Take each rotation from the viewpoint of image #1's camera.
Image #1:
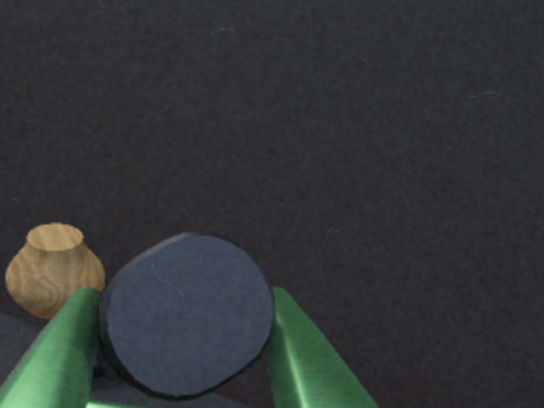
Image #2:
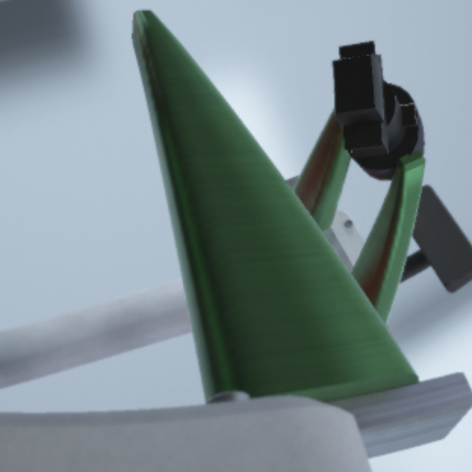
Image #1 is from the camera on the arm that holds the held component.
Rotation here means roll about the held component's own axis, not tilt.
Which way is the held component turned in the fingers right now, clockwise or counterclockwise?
counterclockwise
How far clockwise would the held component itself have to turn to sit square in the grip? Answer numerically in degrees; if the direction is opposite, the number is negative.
+31.2
